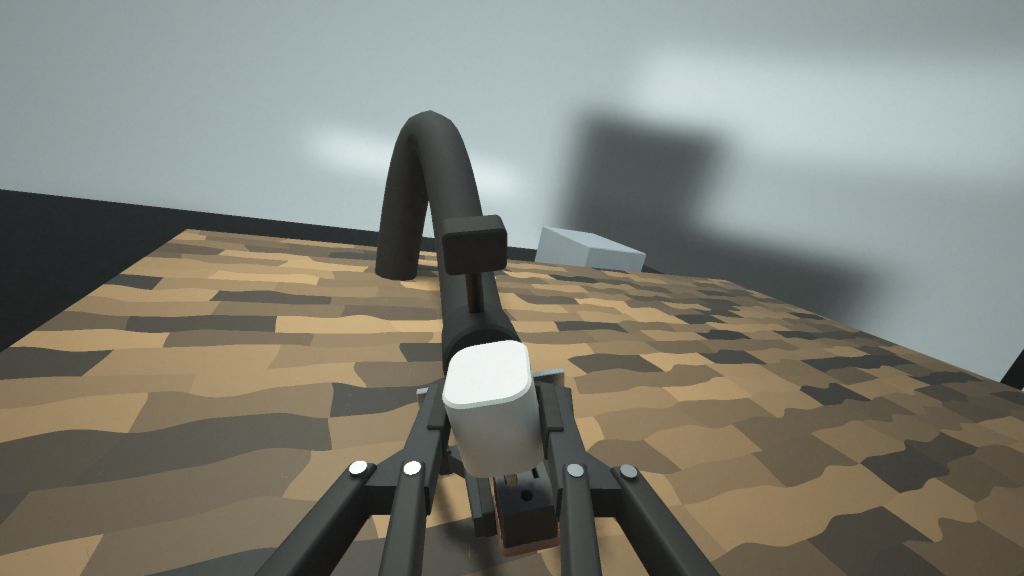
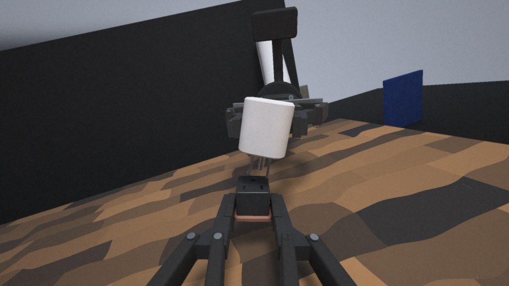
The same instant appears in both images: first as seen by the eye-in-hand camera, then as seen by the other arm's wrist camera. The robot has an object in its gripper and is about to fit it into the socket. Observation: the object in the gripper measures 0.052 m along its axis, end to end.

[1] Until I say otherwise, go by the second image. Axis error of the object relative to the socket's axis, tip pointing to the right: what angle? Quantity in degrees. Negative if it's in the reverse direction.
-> -8

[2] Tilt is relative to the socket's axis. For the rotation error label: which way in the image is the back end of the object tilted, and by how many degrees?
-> Right, 8°

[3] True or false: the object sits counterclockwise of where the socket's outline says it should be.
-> False.

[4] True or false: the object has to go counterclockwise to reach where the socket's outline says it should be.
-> True.

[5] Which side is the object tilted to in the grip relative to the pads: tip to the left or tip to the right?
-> Left
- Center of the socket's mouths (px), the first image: (523, 483)
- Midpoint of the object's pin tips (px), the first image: (512, 469)
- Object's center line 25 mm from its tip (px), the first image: (500, 425)
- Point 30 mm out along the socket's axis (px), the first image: (521, 429)
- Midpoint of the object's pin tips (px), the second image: (259, 172)
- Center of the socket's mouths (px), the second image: (253, 183)
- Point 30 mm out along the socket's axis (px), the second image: (253, 145)
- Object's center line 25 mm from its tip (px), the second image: (264, 139)
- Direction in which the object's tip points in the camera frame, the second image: [-0.14, 0.95, 0.28]
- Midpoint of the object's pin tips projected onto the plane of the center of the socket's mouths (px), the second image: (259, 183)
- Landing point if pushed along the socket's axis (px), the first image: (512, 485)

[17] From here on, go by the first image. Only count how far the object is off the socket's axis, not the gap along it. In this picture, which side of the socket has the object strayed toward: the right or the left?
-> It has strayed toward the left.

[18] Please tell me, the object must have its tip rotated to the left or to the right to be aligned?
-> To the left.
